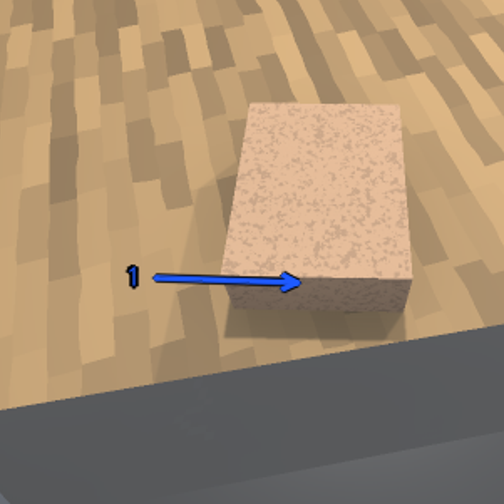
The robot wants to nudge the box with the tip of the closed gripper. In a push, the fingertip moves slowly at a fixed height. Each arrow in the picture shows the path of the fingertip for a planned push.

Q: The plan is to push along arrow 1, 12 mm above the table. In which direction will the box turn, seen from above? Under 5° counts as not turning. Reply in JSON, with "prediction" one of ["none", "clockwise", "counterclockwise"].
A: {"prediction": "counterclockwise"}
